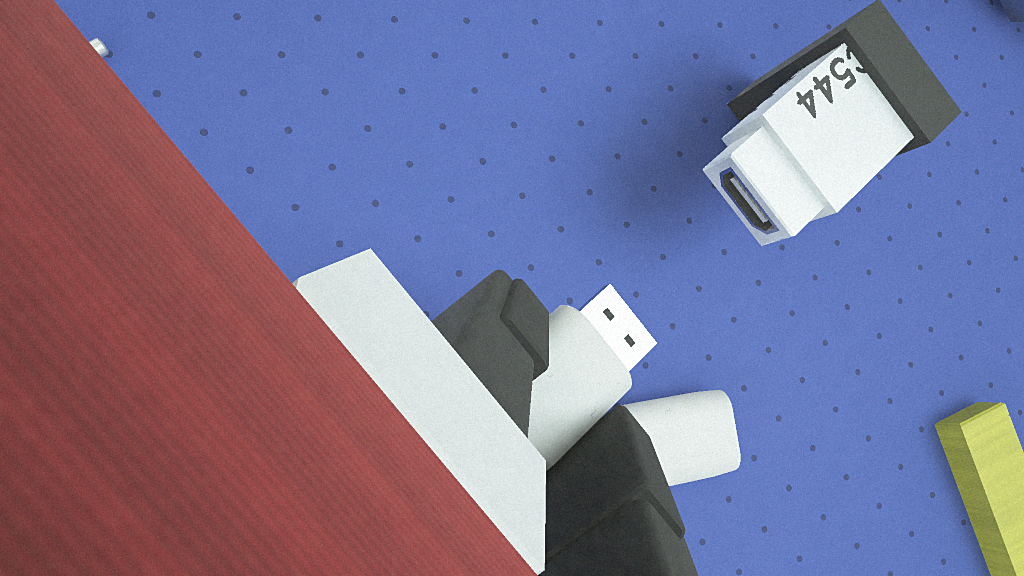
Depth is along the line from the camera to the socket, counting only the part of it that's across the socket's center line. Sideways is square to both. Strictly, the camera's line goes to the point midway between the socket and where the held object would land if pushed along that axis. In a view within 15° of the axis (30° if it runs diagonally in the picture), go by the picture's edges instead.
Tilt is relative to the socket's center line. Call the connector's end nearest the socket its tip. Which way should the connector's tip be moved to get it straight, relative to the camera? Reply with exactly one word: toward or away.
toward

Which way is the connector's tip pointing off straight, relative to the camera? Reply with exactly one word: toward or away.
away

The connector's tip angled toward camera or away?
away

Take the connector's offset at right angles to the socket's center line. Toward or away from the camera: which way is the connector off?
Toward the camera

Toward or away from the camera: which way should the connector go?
Away from the camera

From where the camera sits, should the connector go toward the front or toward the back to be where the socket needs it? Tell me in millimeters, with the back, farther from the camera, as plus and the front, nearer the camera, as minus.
+2.6 mm
